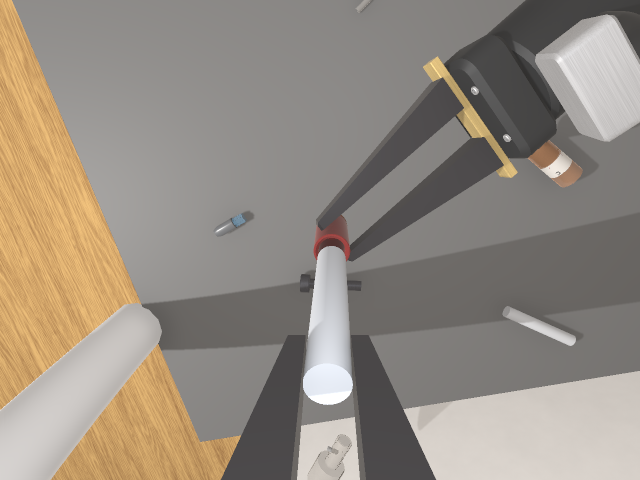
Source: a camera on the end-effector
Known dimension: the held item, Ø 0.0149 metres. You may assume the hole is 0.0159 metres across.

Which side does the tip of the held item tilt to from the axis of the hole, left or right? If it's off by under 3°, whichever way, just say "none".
none
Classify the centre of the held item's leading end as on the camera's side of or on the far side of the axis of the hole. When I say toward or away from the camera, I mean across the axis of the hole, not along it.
camera's side
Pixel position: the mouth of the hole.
(331, 251)
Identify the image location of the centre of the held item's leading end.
(331, 258)
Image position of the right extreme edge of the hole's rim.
(345, 251)
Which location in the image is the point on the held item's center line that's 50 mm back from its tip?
(330, 305)
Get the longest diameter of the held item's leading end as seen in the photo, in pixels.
25 px
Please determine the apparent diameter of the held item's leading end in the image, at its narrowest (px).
23 px
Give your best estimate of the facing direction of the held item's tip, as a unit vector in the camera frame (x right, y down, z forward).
[0.04, -0.34, 0.94]
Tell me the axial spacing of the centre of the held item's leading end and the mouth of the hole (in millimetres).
25.4 mm
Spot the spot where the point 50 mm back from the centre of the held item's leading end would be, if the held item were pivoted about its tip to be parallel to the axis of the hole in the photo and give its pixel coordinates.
(331, 304)
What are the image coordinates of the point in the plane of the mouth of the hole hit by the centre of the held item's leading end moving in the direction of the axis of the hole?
(331, 242)
